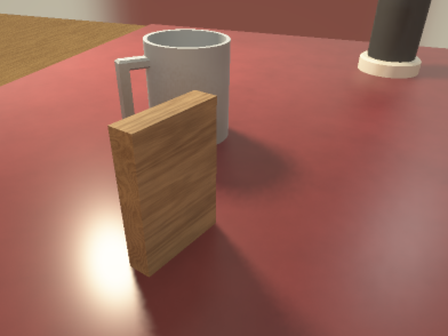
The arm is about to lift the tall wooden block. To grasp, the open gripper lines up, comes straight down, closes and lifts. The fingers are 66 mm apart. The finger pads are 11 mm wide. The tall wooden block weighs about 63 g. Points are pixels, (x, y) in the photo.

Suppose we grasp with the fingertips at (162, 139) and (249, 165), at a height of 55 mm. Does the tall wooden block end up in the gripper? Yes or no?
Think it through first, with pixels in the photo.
Way in: clear.
The fingers overlap it by 38 mm from their tips.
Width at the pads: 16 mm
Once gripped, the pads press on it head-on.
Weight: about 63 g
Center of mass: (172, 183), 32 mm horizontally from the middle of where it's gripped
The pads can hold that.
Answer: Yes
